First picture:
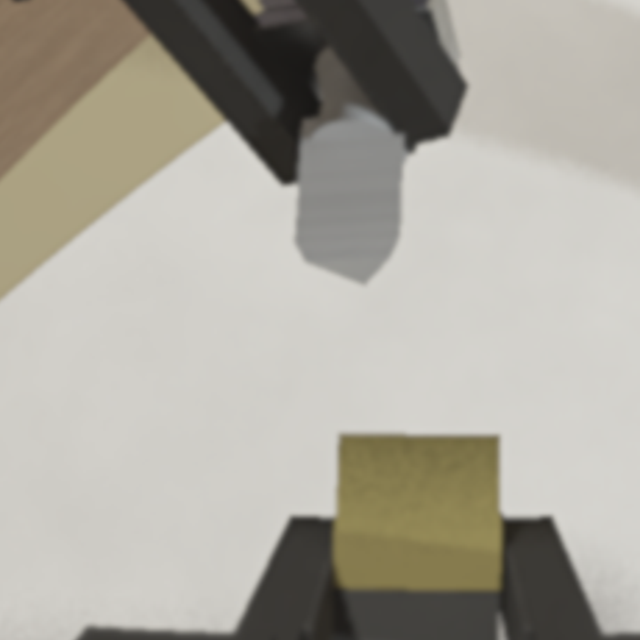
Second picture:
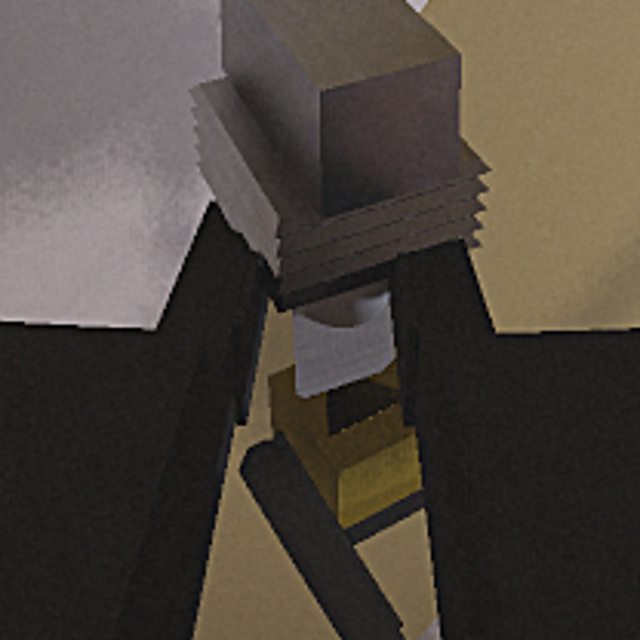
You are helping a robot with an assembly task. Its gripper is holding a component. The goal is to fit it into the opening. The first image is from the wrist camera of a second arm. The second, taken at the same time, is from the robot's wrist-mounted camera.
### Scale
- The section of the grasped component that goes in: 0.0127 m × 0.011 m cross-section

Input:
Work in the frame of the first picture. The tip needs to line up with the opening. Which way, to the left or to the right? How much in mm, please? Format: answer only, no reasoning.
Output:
9 mm right

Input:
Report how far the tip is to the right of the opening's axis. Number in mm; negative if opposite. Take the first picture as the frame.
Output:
-9

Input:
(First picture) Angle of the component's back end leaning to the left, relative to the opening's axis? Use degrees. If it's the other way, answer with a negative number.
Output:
0

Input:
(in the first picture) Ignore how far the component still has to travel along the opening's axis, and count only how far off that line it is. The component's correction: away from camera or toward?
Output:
Away from the camera.

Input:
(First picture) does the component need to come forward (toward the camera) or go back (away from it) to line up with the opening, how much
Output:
back, 7 mm

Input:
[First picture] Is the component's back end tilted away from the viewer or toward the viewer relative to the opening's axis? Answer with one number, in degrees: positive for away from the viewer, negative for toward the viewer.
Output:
0
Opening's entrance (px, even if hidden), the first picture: (423, 448)
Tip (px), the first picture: (353, 269)
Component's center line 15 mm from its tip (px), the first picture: (359, 155)
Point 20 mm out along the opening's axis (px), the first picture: (426, 288)
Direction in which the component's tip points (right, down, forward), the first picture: [-0.02, 0.98, -0.22]
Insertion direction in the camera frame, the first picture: [-0.02, 0.98, -0.21]
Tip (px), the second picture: (333, 367)
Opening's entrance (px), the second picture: (355, 397)
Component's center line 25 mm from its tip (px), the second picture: (332, 218)
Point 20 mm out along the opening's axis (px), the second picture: (357, 304)
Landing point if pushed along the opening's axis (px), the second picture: (333, 456)
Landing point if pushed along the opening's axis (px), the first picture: (346, 437)

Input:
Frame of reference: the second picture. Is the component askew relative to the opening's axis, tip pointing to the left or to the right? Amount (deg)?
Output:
0°
